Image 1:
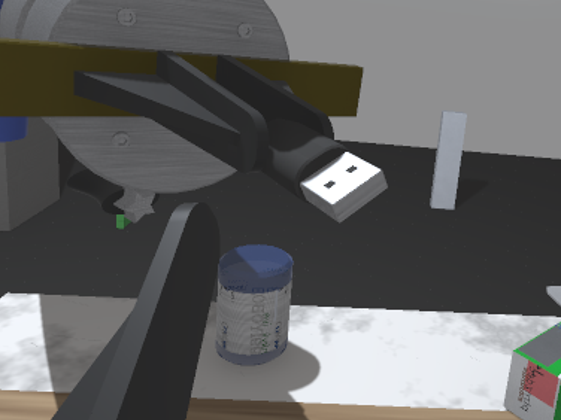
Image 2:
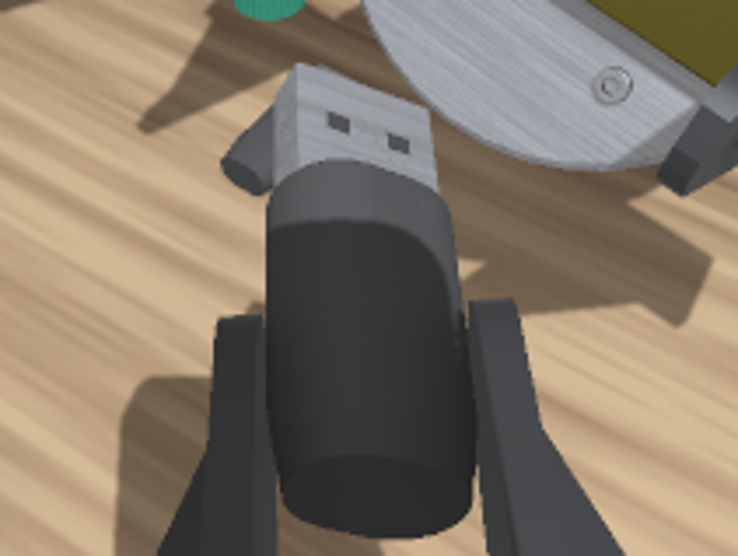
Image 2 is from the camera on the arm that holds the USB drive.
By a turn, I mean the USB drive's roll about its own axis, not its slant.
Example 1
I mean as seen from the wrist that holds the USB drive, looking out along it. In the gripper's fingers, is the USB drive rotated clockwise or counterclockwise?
Clockwise
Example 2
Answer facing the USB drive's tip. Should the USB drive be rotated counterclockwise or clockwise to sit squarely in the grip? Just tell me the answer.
Clockwise
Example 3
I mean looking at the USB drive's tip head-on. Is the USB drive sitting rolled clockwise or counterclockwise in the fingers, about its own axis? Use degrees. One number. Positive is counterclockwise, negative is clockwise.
31
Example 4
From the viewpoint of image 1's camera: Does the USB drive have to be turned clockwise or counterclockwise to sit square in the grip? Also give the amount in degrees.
Clockwise, 31 deg
